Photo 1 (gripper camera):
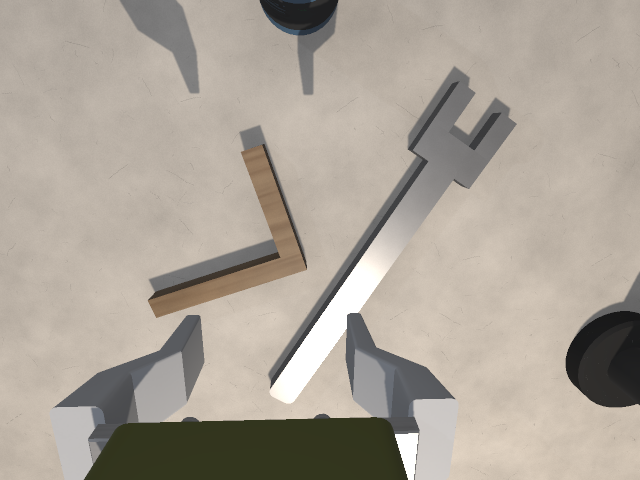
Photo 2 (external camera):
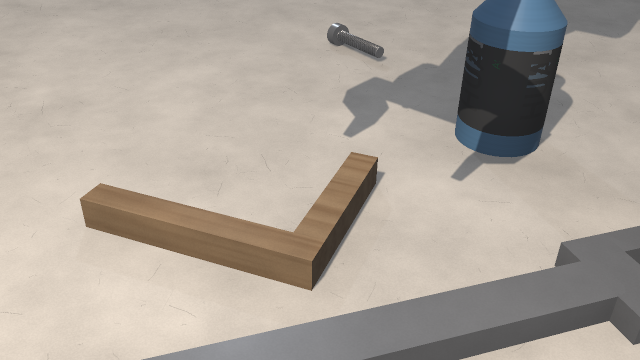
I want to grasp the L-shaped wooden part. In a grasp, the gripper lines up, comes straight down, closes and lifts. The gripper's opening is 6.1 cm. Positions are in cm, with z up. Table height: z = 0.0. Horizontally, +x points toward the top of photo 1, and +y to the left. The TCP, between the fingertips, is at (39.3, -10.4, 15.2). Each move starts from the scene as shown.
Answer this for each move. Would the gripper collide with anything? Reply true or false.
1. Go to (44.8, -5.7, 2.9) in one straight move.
false
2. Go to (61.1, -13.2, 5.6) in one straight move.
true
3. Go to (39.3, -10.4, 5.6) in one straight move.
false
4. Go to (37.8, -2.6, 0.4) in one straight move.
true
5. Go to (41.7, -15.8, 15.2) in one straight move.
false
